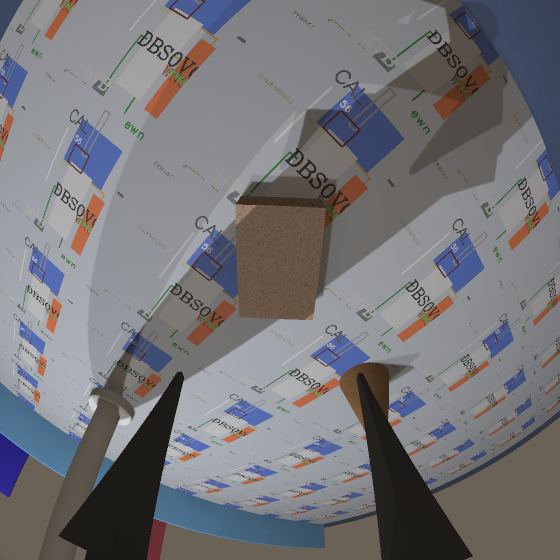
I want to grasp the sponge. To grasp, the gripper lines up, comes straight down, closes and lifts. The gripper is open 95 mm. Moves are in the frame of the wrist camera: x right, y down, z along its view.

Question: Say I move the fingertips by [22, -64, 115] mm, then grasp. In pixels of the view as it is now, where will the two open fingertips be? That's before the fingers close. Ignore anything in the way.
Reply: [245, 267] and [348, 266]

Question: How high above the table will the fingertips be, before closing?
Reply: 11 mm

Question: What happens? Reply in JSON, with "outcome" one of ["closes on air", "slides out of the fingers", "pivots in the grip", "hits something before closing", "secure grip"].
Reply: {"outcome": "hits something before closing"}

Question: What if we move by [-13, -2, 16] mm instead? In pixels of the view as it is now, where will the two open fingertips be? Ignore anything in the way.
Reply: [172, 361] and [329, 364]

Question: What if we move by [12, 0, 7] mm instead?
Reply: [206, 371] and [374, 370]

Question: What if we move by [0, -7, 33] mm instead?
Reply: [198, 347] and [344, 347]

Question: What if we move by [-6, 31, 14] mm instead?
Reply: [186, 411] and [338, 415]
